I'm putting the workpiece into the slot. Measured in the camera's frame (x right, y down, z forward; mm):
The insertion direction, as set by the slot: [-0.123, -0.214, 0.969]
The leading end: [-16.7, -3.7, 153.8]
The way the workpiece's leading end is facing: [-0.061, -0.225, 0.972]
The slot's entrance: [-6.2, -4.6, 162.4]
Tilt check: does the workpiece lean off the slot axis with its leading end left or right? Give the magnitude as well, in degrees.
right, 4 degrees
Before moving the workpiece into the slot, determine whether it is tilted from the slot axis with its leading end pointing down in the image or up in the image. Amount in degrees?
up, 1 degree
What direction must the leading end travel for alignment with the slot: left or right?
right
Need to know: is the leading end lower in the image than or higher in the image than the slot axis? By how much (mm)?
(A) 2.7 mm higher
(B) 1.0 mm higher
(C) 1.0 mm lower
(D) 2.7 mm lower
B
